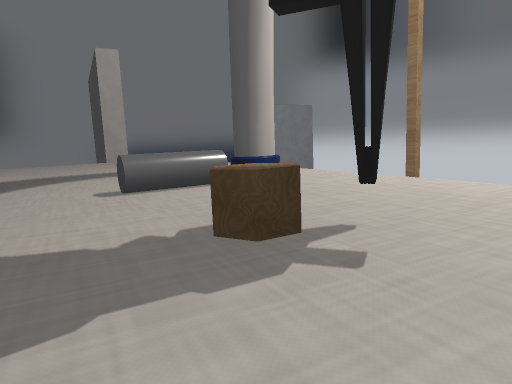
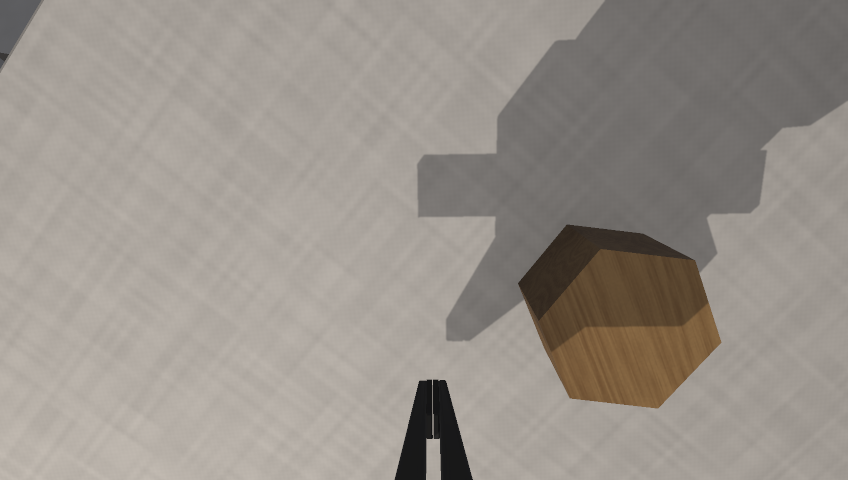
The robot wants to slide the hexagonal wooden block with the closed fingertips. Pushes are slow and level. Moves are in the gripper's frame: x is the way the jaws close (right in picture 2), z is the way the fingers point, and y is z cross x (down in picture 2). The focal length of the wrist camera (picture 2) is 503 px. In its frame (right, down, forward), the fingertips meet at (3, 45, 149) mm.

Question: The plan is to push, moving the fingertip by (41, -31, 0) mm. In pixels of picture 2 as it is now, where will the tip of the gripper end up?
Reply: (575, 288)

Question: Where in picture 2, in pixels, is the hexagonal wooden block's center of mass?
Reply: (609, 309)

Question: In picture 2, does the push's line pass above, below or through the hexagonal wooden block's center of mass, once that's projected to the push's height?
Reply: Above it

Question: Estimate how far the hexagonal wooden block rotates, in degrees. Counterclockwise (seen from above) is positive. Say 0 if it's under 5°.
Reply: -29

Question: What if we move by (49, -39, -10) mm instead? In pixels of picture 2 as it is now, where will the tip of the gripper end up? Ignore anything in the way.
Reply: (619, 274)
